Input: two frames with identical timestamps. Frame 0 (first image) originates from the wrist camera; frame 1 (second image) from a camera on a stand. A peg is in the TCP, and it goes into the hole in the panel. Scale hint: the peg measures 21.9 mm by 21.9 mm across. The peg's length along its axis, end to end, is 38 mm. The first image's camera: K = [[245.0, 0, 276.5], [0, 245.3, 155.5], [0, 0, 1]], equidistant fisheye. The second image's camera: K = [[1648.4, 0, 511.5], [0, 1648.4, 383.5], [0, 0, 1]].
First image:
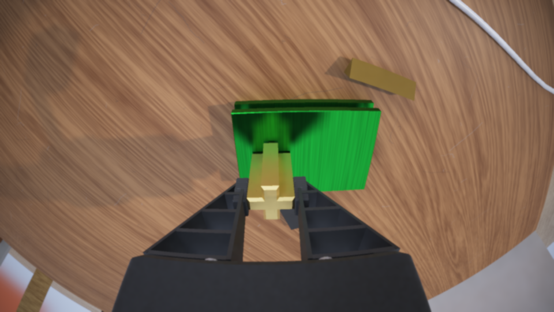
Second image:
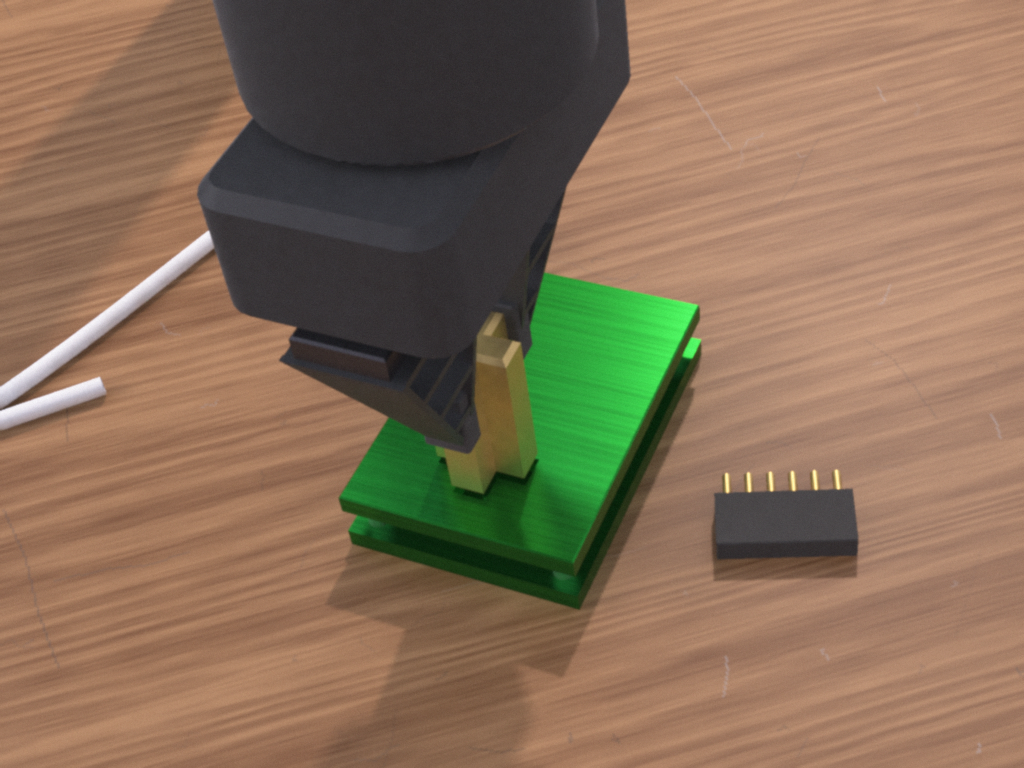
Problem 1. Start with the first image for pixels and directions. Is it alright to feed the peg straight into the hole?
Yes. It's lined up and straight, so guide it straight in.
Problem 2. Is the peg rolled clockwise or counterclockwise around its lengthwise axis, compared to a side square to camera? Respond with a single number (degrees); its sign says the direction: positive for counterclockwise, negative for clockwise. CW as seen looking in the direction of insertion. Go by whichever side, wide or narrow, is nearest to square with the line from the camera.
3
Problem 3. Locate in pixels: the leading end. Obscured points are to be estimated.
(271, 158)
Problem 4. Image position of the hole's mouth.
(271, 156)
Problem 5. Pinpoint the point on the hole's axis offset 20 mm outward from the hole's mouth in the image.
(271, 178)
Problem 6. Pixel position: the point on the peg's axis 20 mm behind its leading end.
(271, 180)
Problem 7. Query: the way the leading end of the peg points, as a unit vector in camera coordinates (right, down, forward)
[-0.01, -0.56, 0.83]
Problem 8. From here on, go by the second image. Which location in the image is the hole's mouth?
(488, 460)
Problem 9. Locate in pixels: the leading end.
(487, 457)
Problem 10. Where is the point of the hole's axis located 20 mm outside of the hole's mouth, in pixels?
(477, 402)
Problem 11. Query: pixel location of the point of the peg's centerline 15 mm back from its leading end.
(479, 413)
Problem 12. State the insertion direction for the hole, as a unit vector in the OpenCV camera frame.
[0.11, 0.68, 0.72]
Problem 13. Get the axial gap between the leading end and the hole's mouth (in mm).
1.2 mm
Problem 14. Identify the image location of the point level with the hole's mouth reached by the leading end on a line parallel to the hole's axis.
(488, 461)
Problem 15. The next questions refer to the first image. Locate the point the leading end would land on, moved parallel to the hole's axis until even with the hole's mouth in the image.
(271, 156)
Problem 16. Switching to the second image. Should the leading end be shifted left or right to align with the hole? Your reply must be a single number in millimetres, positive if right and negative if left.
0.0
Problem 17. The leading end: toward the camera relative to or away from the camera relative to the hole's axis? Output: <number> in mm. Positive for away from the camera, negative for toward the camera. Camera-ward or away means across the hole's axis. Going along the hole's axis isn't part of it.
0.0
